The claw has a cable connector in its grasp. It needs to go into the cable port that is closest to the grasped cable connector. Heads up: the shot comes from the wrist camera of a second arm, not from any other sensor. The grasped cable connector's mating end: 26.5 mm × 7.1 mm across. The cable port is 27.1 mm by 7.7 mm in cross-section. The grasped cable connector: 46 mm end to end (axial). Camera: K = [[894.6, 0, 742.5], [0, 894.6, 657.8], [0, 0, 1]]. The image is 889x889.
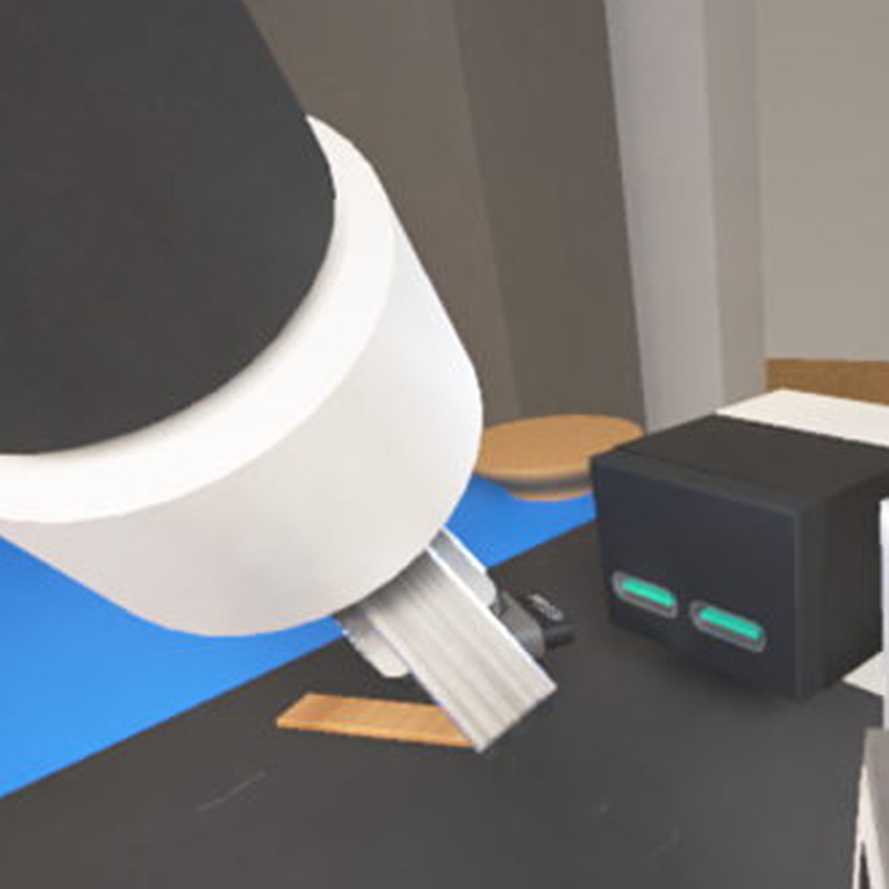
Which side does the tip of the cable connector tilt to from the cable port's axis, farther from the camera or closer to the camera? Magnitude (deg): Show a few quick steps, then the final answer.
If it were straight, the cable connector would be seen about 60° from end-on
It's seen about 71° from end-on
Its tail end leans 71 - 60 = 11° farther from the camera, so its tip points closer to the camera
=> 11 deg closer
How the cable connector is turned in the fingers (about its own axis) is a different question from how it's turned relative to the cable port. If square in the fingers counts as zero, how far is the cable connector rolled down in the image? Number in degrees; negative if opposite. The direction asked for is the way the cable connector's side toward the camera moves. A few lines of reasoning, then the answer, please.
Across its tip, its midline runs from (553, 605) to (555, 627)
Square in the fingers, that would run from (555, 608) to (553, 624)
So it's rolled about 26° up in the image
=> -26
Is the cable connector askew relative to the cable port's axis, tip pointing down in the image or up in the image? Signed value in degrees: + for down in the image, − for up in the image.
10
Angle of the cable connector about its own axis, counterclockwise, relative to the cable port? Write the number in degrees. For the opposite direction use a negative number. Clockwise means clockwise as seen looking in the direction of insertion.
-2
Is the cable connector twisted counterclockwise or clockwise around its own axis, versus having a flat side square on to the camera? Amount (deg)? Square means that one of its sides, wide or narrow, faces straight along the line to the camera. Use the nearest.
28 deg clockwise
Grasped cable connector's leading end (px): (554, 616)
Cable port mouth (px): (644, 594)
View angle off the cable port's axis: 54 deg
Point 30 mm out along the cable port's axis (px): (567, 631)
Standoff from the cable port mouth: 32.5 mm
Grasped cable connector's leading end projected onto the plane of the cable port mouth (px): (639, 577)
